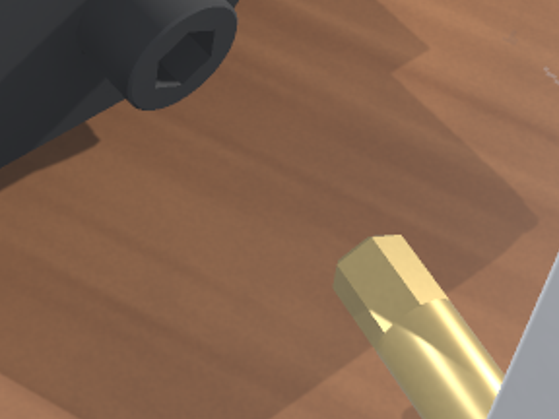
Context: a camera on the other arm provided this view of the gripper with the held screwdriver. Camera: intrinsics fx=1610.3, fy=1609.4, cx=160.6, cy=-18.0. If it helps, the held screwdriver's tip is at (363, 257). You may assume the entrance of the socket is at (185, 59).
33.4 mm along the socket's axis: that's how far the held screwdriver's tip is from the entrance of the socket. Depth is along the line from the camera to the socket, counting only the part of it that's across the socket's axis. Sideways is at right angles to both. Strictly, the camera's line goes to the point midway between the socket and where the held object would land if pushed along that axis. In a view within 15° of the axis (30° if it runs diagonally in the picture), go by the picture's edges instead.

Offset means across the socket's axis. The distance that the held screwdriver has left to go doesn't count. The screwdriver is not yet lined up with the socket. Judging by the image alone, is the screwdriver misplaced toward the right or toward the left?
Toward the left
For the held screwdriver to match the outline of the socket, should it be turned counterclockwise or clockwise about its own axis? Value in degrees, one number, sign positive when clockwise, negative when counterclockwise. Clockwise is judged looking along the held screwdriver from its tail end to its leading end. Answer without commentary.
3.1
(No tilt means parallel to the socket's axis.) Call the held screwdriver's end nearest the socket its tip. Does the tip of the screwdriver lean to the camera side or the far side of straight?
It leans to the far side, by 5.5°.
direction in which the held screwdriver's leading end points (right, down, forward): [-0.47, -0.66, 0.58]
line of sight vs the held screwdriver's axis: 66.5°
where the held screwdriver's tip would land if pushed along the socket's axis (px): (178, 66)
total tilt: 9.8°
